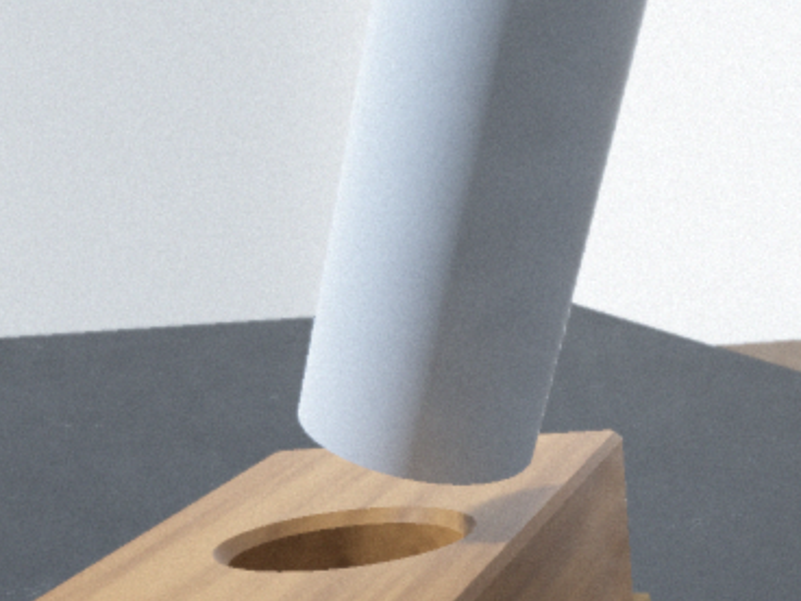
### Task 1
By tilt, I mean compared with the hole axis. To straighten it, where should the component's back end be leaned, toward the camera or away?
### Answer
It should be leaned away from the camera.
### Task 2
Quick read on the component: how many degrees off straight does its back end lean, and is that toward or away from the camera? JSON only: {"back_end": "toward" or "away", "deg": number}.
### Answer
{"back_end": "toward", "deg": 15}
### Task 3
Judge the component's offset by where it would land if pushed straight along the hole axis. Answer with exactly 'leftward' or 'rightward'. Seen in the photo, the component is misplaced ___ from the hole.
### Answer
rightward
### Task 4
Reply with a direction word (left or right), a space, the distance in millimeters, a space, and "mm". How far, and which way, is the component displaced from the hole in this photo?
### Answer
right 10.5 mm
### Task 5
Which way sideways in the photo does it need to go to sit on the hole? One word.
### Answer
left
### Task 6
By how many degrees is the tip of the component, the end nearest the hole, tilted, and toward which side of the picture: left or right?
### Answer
16° to the left
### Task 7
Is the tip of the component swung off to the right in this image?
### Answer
No.
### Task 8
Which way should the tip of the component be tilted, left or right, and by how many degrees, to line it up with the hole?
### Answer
Right, 16 degrees
